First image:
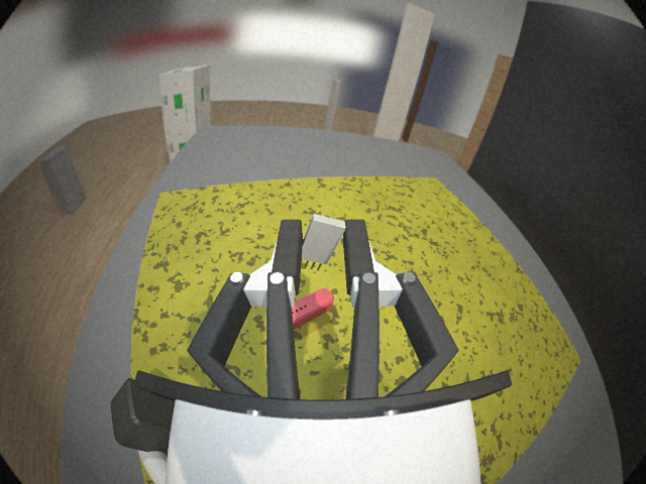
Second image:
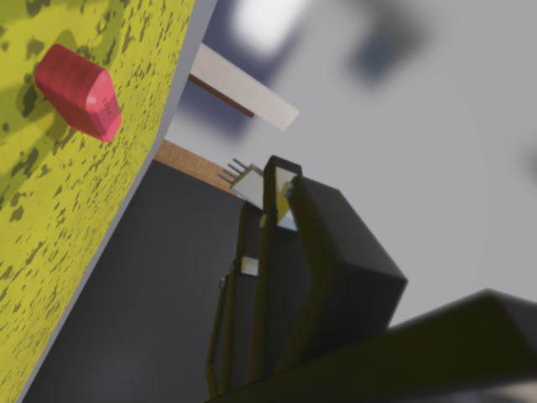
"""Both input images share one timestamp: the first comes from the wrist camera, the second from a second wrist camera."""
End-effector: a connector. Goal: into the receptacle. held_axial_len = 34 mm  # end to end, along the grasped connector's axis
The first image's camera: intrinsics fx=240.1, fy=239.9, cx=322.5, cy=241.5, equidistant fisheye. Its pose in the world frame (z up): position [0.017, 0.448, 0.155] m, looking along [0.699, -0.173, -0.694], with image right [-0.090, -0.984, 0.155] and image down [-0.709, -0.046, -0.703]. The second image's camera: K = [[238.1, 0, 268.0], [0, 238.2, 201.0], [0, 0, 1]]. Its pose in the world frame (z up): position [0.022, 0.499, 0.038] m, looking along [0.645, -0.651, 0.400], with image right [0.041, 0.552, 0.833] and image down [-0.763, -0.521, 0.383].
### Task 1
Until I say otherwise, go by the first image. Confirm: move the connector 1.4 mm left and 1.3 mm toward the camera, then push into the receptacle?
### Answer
No. Swing the connector's back end 10° left, pivoting on its tip. Twist it 36° counterclockwise, as seen from its back end. Then make that move, and guide it straight in.
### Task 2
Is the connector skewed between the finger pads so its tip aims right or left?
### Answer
left
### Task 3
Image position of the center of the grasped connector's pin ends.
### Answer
(308, 267)
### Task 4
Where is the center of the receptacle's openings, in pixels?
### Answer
(298, 309)
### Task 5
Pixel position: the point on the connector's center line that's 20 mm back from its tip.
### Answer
(320, 242)
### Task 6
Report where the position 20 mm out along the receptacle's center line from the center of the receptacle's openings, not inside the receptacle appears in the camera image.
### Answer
(301, 293)
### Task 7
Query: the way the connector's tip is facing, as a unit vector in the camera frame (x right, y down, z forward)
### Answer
[-0.32, 0.68, 0.66]
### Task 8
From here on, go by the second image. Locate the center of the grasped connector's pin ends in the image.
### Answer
(225, 166)
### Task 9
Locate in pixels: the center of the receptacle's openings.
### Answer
(107, 107)
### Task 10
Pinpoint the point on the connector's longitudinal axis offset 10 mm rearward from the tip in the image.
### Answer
(244, 179)
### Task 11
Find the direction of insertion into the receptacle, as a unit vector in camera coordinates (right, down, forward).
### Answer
[-0.83, -0.38, -0.40]
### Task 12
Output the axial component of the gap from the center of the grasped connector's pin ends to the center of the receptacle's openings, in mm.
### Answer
43.8 mm
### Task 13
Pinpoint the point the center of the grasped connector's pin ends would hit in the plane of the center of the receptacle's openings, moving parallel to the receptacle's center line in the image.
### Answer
(108, 109)
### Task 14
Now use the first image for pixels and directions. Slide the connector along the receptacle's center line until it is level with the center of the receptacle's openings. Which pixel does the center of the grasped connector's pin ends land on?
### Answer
(301, 308)
